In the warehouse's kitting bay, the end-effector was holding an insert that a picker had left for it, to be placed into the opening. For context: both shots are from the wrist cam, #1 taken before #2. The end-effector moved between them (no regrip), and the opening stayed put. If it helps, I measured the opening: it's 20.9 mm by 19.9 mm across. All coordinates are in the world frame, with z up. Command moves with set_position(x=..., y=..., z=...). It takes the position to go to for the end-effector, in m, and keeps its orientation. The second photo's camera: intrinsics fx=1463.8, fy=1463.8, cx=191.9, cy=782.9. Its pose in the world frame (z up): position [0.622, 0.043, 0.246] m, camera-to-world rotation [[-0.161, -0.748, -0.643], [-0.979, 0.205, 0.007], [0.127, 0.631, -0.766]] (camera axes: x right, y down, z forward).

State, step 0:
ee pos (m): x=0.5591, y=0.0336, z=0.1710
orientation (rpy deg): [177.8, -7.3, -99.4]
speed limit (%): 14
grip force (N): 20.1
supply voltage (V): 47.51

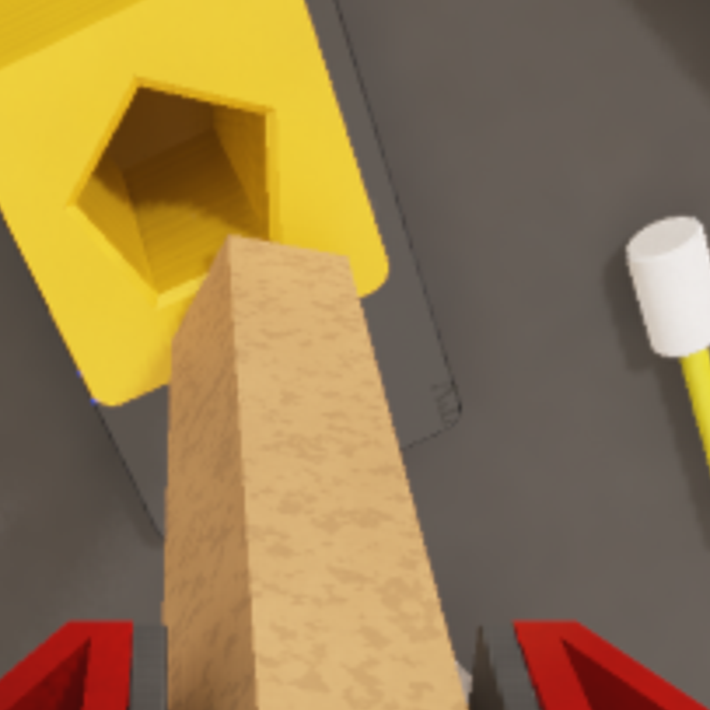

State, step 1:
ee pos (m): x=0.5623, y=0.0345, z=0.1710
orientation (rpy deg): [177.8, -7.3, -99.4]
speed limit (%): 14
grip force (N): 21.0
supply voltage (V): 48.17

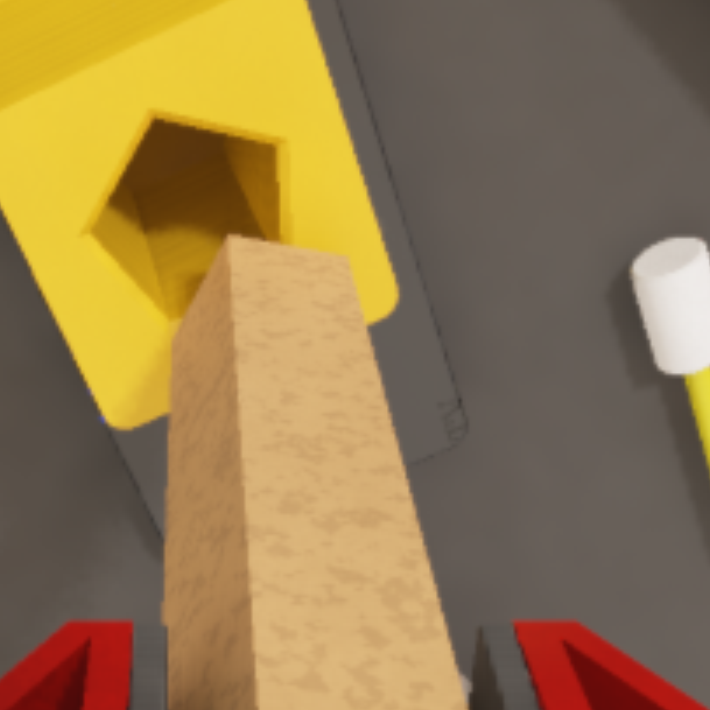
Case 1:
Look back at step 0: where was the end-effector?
x=0.5591, y=0.0336, z=0.1710
